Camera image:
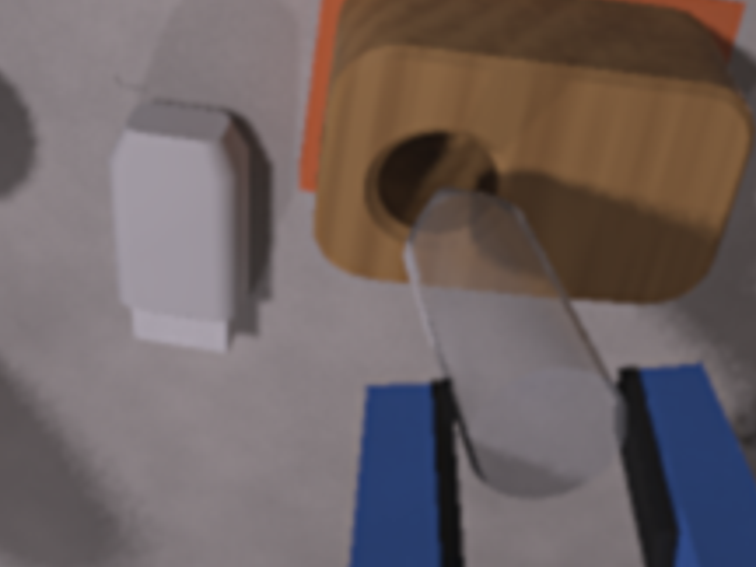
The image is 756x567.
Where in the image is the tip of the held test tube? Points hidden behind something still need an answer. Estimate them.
(447, 200)

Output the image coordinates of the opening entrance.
(438, 191)

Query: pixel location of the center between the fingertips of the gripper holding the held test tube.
(534, 401)

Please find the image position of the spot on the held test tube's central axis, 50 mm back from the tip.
(541, 419)

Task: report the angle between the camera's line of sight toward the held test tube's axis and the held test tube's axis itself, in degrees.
28°

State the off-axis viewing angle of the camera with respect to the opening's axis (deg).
34°

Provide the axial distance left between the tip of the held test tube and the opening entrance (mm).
1.6 mm

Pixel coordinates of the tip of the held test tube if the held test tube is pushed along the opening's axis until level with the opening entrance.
(447, 193)

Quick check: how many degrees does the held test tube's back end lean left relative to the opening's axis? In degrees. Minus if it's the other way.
-9

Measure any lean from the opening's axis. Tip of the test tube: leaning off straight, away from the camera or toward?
Away

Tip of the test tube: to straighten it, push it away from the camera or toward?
Toward

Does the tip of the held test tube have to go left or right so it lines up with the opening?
left

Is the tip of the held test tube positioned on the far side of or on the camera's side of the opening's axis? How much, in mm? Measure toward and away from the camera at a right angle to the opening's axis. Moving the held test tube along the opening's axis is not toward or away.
far side, 0.5 mm

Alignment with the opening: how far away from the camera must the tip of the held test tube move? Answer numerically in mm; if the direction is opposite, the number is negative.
-0.5
